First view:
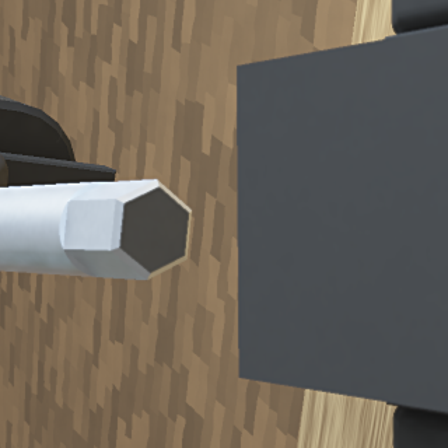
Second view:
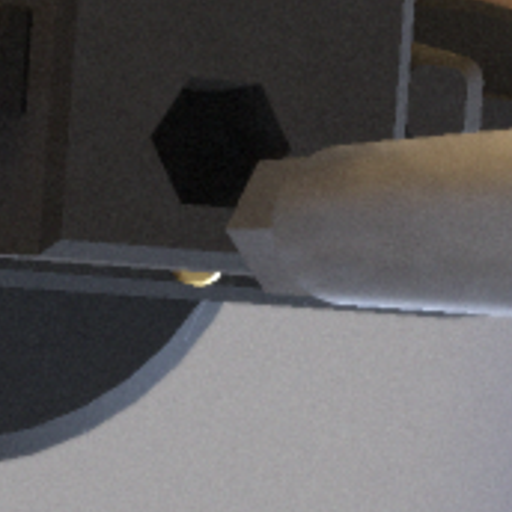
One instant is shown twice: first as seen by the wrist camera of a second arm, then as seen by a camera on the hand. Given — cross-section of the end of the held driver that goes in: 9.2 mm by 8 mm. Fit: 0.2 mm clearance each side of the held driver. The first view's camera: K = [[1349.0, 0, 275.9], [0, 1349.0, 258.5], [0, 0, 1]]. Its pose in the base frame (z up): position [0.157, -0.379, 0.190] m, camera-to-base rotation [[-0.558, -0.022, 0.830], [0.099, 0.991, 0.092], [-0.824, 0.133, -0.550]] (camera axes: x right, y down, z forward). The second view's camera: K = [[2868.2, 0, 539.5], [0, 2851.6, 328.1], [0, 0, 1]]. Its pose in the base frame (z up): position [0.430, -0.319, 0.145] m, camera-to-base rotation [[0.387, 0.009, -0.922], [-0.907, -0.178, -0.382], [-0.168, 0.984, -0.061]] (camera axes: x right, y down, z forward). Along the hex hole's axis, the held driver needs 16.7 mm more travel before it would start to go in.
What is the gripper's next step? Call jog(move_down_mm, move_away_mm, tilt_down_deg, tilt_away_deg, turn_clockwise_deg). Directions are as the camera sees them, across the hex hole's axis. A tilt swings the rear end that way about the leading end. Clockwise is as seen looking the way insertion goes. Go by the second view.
jog(-5.5, 0.5, 0, 0, 7)
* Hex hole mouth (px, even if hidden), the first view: (313, 232)
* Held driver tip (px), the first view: (154, 229)
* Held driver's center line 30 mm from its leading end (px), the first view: (16, 229)
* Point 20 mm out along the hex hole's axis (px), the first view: (187, 232)
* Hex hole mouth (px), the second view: (221, 143)
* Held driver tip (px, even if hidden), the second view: (296, 225)
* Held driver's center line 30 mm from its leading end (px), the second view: (476, 223)
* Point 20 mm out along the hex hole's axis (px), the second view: (315, 133)
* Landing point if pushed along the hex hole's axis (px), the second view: (219, 226)
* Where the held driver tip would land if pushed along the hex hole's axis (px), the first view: (259, 230)
